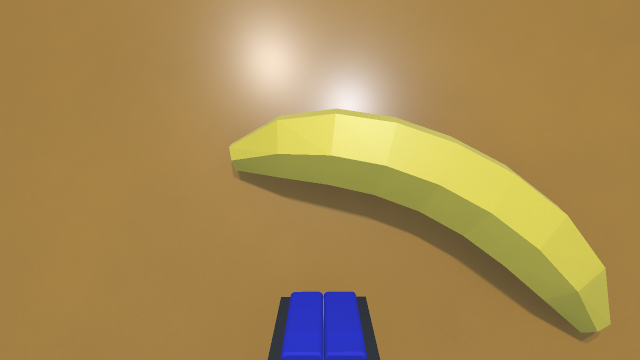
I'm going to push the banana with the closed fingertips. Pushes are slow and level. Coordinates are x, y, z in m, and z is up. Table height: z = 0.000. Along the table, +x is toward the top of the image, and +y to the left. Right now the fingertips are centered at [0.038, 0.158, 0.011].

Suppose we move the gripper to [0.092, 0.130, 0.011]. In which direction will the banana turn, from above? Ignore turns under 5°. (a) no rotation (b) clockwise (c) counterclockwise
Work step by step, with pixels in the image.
The push goes from [323, 332] to [411, 151].
In the image, it goes mostly up.
The center of mass is at [429, 187].
The push's line passes left of the center of mass.
Pushing up, left of the center of mass, turns it clockwise.
Answer: b
